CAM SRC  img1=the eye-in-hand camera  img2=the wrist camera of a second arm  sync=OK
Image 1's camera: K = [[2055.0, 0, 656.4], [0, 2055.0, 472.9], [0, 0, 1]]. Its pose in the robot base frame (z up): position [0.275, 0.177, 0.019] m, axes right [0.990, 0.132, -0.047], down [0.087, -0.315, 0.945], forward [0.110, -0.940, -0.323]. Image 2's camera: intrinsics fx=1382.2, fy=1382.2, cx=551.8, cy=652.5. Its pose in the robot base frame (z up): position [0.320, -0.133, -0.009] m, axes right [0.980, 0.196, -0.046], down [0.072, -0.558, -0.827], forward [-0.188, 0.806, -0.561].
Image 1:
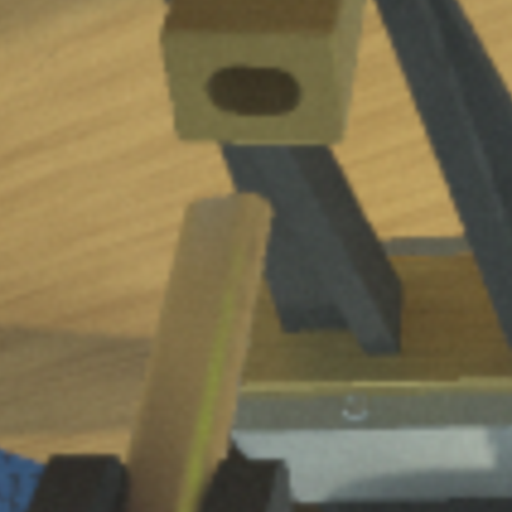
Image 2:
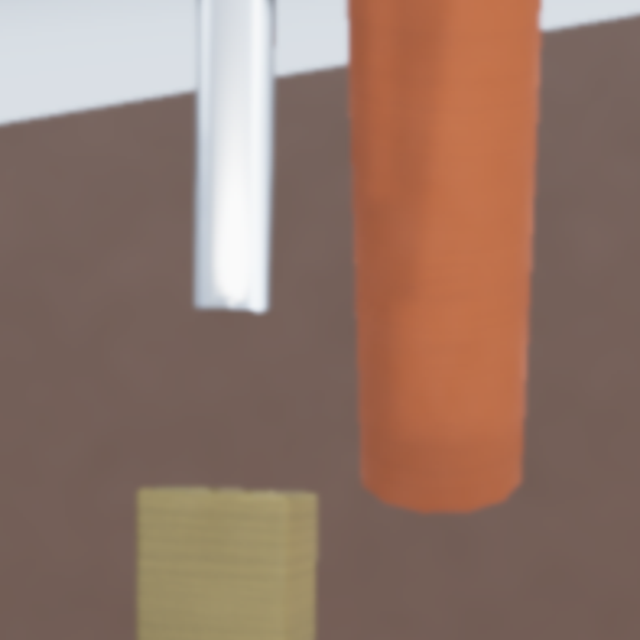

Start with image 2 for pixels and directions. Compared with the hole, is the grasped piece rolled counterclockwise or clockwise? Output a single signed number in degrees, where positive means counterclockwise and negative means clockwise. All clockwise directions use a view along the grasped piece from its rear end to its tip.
13
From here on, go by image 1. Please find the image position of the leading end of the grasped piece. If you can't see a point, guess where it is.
(227, 215)
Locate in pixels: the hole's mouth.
(253, 91)
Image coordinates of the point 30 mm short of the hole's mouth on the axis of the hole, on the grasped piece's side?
(211, 288)
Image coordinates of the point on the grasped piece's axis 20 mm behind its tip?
(196, 362)
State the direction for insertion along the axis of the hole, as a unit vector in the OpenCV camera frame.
[-0.02, -0.71, 0.71]
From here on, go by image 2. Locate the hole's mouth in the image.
(230, 491)
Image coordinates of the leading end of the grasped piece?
(233, 309)
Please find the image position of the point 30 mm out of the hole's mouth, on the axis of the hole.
(233, 212)
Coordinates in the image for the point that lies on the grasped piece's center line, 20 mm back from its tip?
(235, 118)
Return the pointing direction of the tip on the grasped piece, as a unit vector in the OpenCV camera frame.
[-0.05, 0.99, 0.14]
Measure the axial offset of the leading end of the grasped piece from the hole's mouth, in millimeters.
20
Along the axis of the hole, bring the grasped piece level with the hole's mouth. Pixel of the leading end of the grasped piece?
(230, 491)
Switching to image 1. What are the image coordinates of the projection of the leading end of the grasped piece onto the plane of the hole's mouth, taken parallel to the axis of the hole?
(254, 90)
